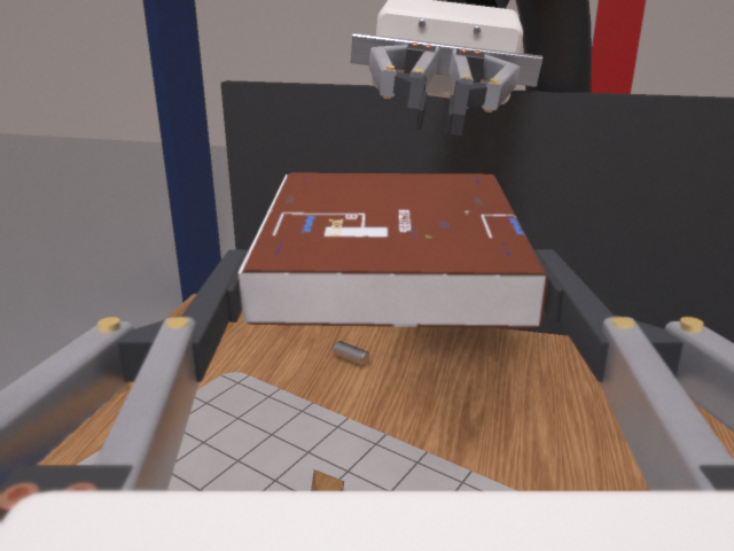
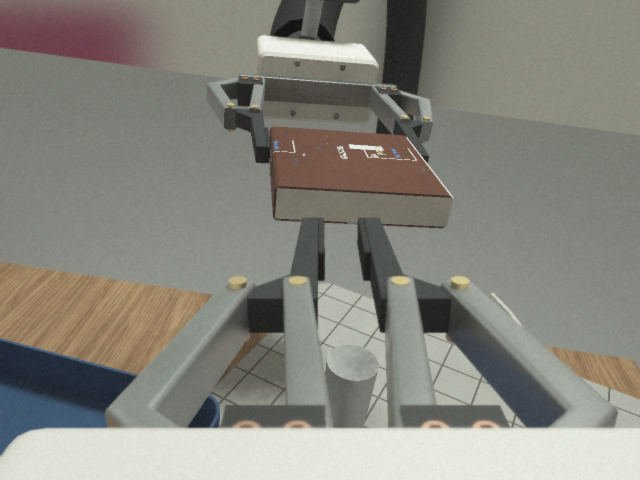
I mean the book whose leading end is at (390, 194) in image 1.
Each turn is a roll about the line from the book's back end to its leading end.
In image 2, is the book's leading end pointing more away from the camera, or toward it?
toward
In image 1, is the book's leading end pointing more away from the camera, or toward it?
away
